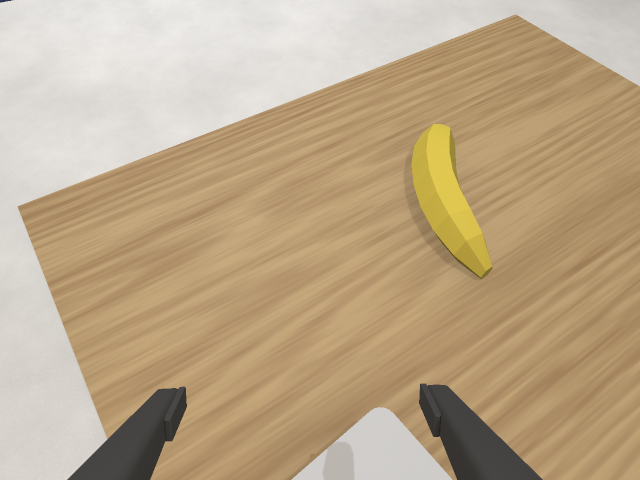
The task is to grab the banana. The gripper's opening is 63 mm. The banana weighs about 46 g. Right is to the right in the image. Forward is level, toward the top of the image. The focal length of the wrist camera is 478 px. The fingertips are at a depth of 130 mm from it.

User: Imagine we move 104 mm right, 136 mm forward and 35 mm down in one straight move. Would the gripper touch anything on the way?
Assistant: No
